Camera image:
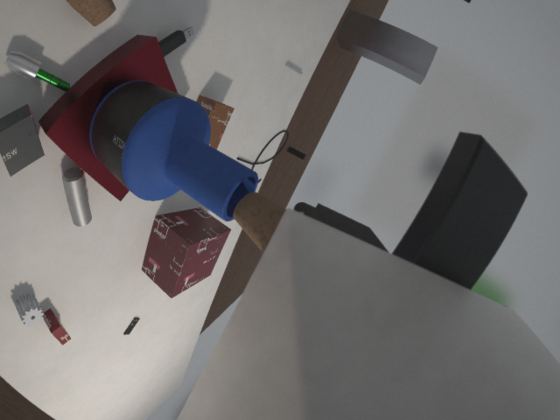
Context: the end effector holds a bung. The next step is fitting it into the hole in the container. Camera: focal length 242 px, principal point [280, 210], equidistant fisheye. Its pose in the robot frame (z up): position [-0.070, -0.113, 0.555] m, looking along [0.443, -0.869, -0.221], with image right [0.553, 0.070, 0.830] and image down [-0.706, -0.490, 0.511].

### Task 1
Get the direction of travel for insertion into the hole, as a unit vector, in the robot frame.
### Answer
[0.00, 0.00, -1.00]
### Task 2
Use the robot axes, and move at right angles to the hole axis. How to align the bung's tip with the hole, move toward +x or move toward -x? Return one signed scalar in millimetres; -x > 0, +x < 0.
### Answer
-2
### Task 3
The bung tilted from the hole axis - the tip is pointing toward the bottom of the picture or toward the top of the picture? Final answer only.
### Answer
up
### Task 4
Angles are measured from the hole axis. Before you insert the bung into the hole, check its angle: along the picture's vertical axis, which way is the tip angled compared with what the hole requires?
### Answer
Up
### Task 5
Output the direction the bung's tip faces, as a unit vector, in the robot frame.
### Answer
[0.16, -0.09, -0.98]
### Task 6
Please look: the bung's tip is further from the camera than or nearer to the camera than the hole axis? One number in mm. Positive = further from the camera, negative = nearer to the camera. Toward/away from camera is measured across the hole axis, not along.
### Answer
+1
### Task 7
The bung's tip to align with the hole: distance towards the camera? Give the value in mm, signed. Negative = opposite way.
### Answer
+1
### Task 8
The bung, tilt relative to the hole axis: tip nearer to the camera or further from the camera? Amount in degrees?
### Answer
further, 8°
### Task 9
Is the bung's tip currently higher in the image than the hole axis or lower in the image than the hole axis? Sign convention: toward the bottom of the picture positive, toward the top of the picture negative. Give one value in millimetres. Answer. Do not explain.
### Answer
+3
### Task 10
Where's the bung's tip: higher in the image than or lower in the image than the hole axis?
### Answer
lower
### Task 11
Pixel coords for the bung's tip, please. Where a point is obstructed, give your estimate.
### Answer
[246, 206]
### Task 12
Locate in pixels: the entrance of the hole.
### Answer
[241, 197]
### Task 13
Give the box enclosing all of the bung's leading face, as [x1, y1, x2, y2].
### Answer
[233, 191, 258, 220]
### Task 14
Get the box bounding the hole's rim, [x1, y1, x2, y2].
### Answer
[226, 176, 255, 217]
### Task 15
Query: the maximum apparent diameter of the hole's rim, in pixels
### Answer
47 px
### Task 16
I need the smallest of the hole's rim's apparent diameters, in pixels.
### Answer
18 px
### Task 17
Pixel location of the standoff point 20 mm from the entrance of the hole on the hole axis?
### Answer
[271, 216]
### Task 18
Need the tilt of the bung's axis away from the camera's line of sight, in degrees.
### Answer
62°
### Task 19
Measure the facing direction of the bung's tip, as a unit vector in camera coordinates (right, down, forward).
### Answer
[-0.74, -0.57, 0.36]
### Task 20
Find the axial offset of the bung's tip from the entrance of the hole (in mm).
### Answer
5 mm
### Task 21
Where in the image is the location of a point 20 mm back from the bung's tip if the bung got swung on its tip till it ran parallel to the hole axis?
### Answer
[277, 226]
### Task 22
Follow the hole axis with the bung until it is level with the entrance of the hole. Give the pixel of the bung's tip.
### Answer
[239, 202]
